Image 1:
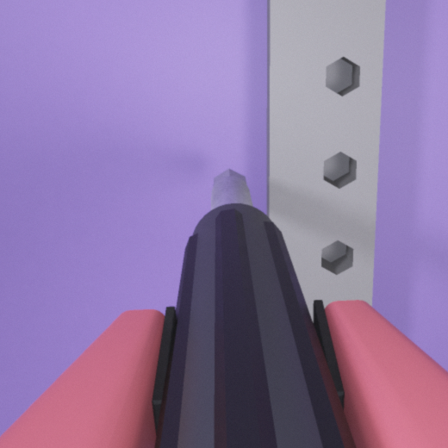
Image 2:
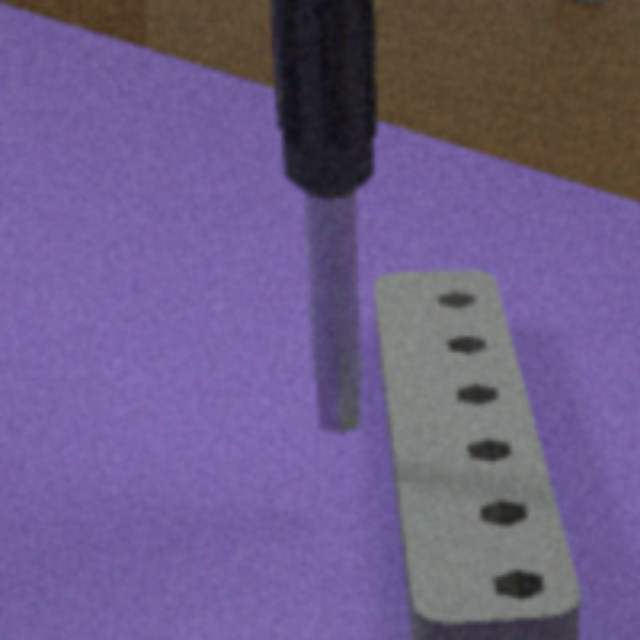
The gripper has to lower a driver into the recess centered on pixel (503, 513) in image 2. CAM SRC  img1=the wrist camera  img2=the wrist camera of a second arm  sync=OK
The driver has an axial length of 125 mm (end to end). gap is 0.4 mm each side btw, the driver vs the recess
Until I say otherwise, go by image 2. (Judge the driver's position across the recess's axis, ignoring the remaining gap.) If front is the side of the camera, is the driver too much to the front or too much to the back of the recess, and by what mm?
Too much to the back, 20.5 mm.
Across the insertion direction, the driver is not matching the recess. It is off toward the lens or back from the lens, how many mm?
Back from the lens, 20.5 mm.
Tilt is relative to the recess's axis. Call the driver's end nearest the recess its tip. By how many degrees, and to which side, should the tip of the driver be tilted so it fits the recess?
2° to the right
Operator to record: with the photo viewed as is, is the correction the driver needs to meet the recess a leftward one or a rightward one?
Rightward
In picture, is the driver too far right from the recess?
No
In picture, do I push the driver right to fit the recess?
Yes
